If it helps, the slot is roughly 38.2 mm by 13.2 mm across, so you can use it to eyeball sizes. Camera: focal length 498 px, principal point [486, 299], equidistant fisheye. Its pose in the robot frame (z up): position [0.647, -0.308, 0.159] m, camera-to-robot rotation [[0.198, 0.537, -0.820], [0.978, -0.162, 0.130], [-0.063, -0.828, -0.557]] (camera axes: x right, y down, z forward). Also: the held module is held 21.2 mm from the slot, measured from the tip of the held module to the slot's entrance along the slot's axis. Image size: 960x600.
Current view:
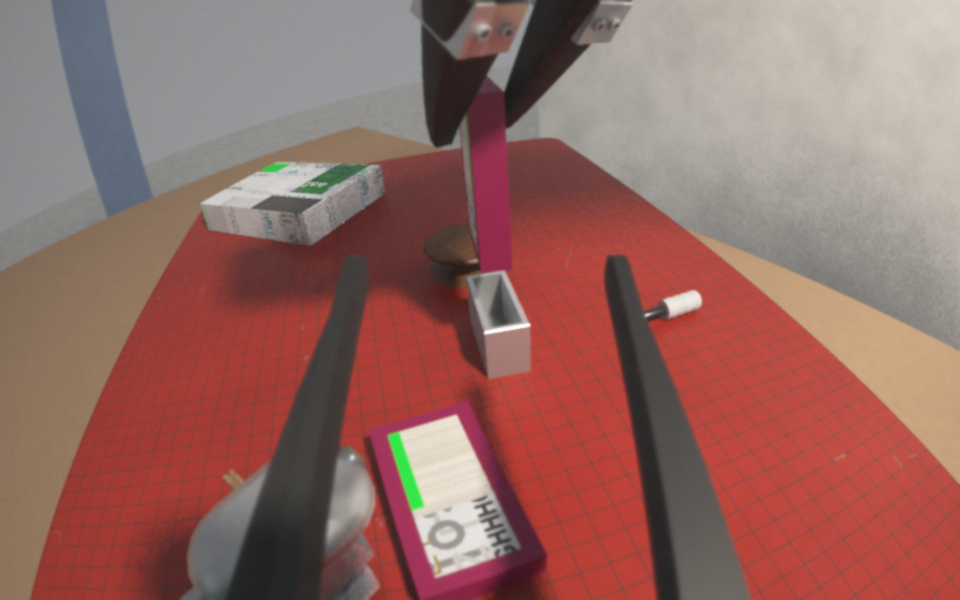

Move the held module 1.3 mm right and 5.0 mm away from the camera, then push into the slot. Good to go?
Not yet. That move goes the wrong way. Twist the held module 2° counterclockwise, as seen from its rear end. Move the held module 1.3 mm right and 5.0 mm towards the camera. Then push it straight in.
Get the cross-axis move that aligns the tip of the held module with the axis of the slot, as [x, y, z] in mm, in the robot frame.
[5.2, 0.4, 0.0]
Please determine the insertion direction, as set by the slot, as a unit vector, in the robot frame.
[0.00, 0.00, -1.00]
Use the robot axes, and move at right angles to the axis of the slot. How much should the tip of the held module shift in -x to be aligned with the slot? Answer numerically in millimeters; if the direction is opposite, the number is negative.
-5.2
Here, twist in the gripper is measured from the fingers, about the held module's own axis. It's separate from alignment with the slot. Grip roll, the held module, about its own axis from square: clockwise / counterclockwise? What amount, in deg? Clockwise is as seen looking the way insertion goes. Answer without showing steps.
31° clockwise
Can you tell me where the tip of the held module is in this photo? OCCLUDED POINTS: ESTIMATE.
[488, 248]
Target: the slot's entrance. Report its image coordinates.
[495, 298]
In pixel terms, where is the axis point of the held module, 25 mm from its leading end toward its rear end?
[484, 191]
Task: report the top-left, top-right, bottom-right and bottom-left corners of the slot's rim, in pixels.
[472, 278], [500, 273], [522, 322], [489, 328]
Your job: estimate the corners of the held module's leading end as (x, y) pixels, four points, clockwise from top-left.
[468, 229], [495, 226], [512, 269], [481, 273]
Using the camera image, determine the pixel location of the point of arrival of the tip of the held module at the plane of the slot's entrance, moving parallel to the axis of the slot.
[491, 292]
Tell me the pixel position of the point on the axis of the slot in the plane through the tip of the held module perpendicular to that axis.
[492, 253]
